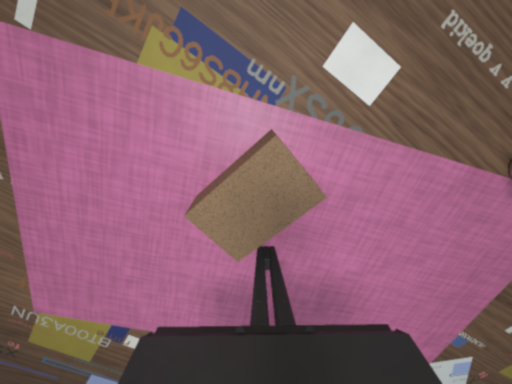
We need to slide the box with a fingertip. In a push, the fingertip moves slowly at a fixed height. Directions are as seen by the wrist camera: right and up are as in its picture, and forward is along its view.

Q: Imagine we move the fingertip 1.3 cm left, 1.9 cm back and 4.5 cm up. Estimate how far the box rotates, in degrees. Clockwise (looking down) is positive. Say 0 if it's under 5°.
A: 27
